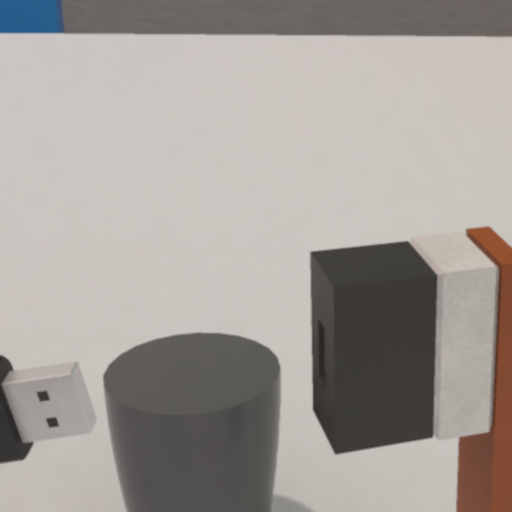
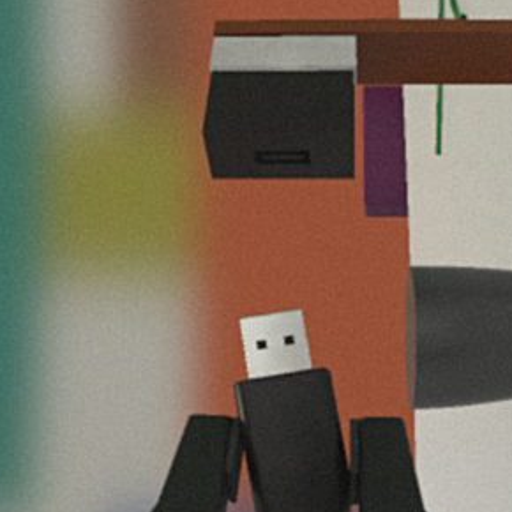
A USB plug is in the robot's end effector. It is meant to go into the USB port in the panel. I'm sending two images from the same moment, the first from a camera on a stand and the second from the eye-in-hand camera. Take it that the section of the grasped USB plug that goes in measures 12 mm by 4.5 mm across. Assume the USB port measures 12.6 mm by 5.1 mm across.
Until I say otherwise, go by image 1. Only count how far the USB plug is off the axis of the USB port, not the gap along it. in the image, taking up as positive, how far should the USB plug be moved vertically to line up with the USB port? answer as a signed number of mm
+1.6 mm

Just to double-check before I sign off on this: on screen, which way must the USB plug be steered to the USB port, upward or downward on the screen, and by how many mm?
Upward, 1.6 mm

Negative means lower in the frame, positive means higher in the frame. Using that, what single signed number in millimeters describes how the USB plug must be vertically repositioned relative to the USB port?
+1.6 mm

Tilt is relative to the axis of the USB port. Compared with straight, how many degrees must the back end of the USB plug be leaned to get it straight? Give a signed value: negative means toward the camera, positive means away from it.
-22°

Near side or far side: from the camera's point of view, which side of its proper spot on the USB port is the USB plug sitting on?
Near side
